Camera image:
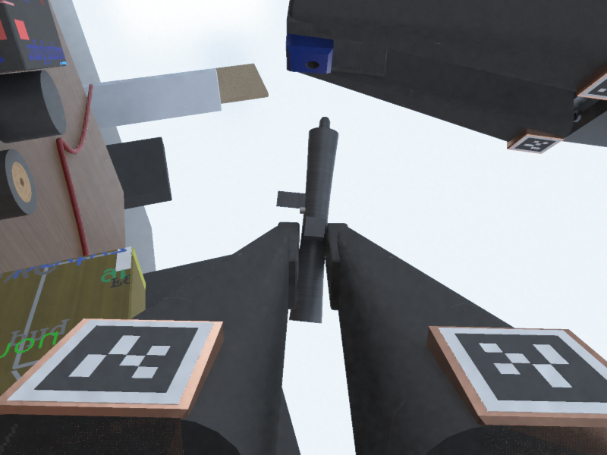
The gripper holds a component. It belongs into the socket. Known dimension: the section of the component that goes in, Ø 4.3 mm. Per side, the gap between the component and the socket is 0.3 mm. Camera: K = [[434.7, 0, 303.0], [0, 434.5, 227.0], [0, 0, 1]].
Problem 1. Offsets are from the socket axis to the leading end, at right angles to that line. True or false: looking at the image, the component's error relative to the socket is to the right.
True
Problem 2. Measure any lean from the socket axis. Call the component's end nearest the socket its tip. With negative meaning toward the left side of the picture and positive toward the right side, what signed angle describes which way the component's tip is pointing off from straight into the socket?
+2°
